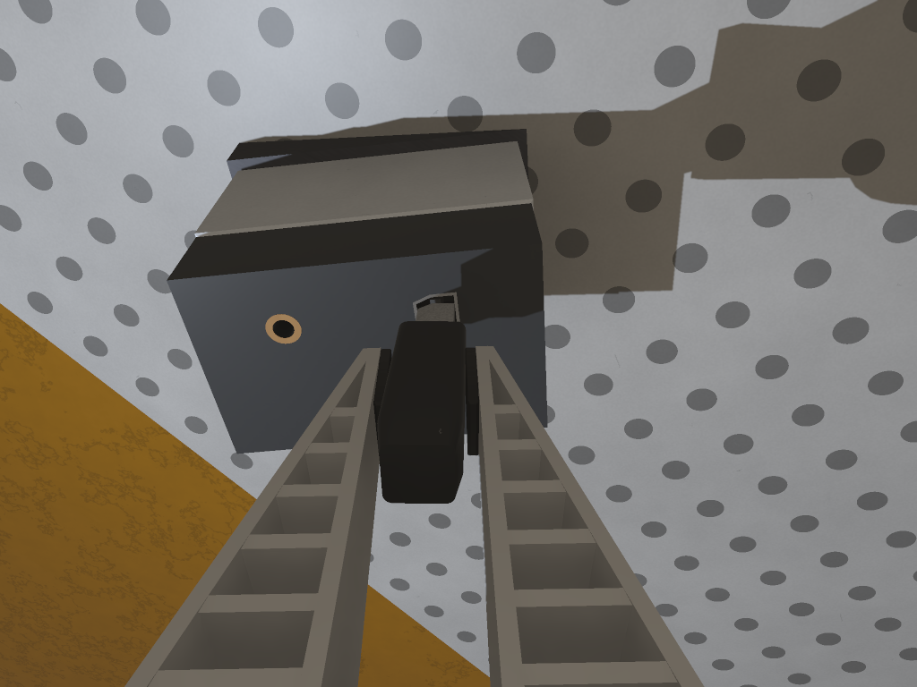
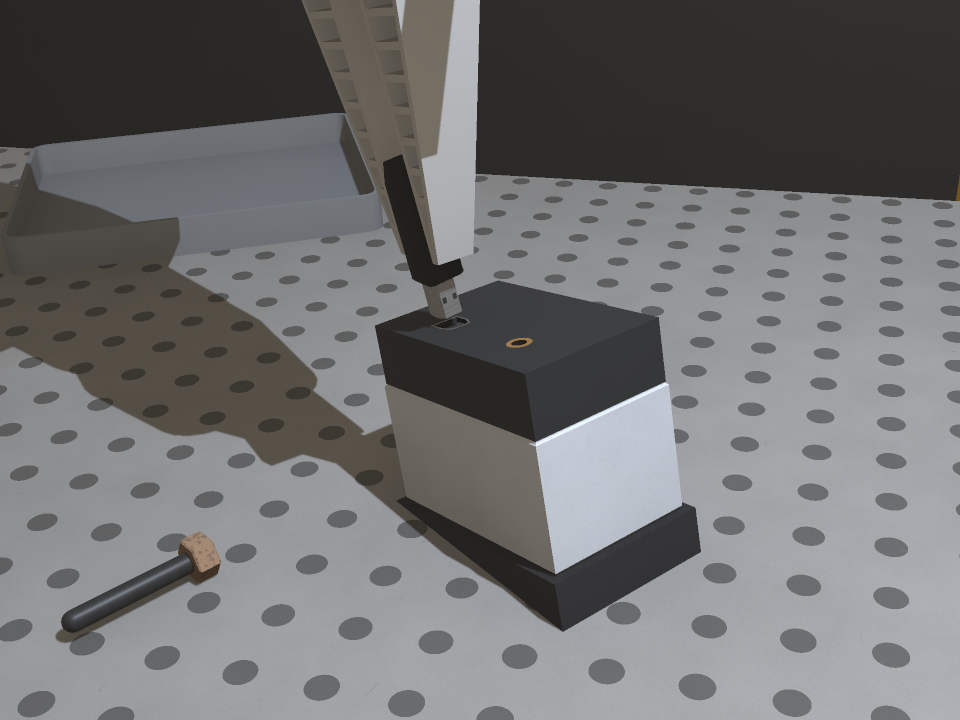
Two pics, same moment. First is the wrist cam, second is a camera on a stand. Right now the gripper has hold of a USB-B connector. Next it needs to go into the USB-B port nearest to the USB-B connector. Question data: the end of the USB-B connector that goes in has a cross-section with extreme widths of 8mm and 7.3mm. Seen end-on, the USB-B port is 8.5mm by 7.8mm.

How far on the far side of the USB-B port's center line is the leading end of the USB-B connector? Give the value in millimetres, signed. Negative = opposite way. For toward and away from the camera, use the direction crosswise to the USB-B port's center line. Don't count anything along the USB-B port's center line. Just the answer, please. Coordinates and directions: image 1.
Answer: -0.8
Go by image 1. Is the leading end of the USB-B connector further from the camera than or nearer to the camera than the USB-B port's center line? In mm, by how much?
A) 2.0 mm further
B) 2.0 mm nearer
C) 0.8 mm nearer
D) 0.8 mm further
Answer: C
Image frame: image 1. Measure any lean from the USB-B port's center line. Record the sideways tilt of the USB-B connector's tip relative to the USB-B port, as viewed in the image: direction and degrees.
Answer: Right, 2.6°
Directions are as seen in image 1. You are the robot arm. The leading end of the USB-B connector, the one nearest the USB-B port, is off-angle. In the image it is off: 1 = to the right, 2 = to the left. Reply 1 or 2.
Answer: 1
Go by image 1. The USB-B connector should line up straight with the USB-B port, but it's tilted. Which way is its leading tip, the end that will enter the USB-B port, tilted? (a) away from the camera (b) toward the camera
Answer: a
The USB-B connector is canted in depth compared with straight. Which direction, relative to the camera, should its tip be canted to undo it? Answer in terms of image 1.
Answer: Toward the camera
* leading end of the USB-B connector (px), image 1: [436, 320]
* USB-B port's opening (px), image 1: [436, 314]
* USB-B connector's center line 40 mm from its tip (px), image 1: [422, 439]
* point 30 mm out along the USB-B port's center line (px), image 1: [435, 409]
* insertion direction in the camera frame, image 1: [-0.01, -0.58, 0.81]
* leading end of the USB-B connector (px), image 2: [448, 312]
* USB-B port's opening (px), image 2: [452, 323]
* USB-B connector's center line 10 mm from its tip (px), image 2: [439, 282]
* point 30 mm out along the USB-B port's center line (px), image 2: [435, 226]
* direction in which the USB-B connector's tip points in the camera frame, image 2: [0.24, 0.87, 0.42]
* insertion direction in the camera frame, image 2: [0.16, 0.93, 0.34]
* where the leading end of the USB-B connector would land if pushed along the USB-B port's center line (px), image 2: [450, 324]
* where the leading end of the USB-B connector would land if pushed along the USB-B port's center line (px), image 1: [436, 311]
